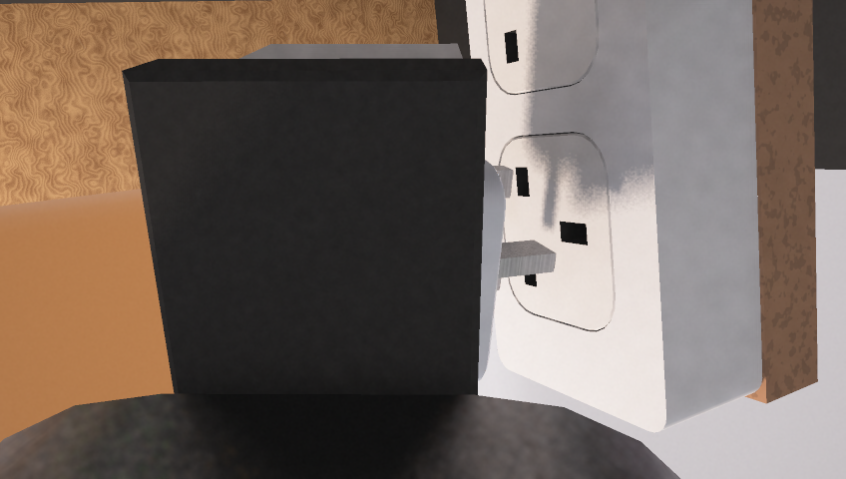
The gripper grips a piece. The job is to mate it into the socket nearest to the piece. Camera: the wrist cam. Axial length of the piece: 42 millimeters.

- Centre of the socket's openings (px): (551, 230)
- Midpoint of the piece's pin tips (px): (525, 243)
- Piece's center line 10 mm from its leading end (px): (484, 246)
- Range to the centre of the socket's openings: 15.9 cm
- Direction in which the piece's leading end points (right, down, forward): [0.91, -0.08, 0.41]
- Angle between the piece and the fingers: 65°

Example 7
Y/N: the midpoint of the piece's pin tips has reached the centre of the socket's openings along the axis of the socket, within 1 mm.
No
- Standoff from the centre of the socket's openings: 12.0 mm
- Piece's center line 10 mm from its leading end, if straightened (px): (486, 251)
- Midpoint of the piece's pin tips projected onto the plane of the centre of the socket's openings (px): (569, 233)

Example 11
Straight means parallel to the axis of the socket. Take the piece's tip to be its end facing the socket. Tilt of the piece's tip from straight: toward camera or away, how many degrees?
Toward, 3°

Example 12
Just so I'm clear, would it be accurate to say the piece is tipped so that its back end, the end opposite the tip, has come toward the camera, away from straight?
No

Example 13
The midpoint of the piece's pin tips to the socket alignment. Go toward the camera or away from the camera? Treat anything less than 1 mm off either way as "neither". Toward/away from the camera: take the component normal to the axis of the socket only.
Away

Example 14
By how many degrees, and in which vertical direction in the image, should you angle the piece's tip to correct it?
6° up

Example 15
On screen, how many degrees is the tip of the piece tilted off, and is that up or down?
6°, down

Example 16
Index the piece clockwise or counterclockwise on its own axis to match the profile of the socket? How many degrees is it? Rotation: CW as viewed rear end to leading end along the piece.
Counterclockwise, 14°

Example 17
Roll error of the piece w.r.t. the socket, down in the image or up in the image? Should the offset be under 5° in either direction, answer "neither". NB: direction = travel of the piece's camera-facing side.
Down
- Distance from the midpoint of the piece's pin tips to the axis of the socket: 6.2 mm
